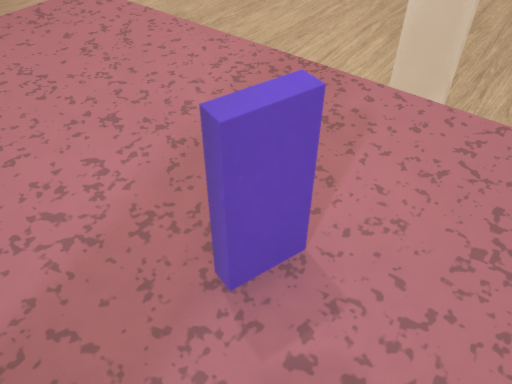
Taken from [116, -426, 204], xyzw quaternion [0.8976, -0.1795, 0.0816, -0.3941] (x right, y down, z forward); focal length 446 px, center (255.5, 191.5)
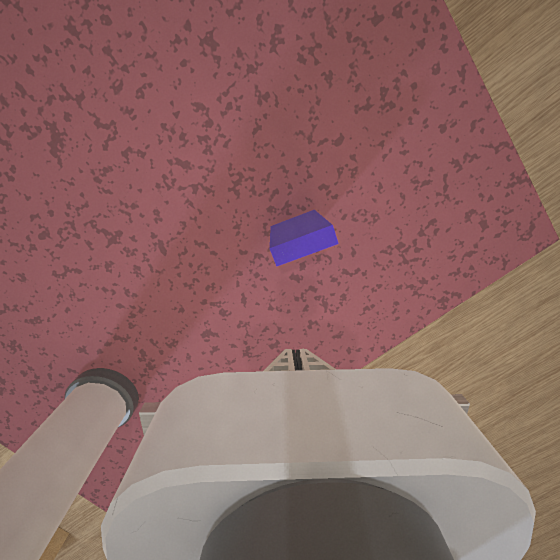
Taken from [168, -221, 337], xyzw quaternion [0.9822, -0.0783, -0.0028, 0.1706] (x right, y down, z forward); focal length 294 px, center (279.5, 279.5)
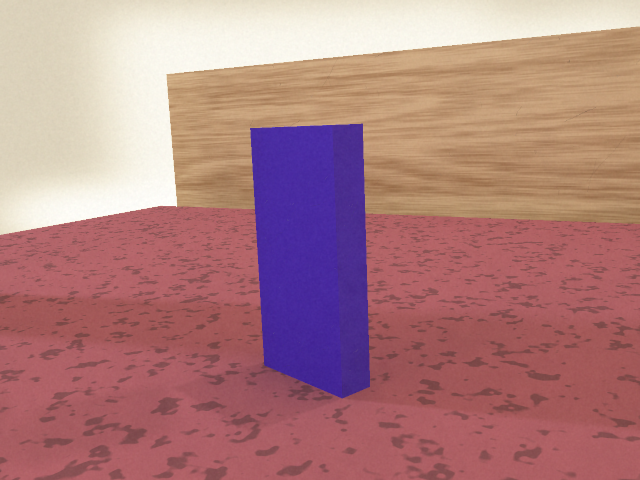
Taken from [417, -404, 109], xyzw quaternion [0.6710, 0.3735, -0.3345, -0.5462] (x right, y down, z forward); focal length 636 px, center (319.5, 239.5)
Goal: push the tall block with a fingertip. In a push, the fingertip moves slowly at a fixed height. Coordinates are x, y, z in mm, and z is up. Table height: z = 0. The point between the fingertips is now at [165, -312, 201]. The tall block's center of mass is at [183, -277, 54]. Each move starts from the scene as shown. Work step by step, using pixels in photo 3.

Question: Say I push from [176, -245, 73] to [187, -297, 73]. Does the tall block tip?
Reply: Center of mass: [309, 255]
Path: [362, 202] to [268, 217]
The push is 73 mm up, and the edge of the base is 8 mm past the center of mass.
Tipping takes table friction over about 0.1, and most tables have more.
Answer: Yes.

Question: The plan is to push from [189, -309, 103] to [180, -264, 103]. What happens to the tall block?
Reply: Center of mass: [309, 255]
Path: [238, 145] to [326, 140]
The push is 103 mm up, and the edge of the base is 8 mm past the center of mass.
Tipping takes table friction over about 0.1, and most tables have more.
Answer: It starts to tip over.
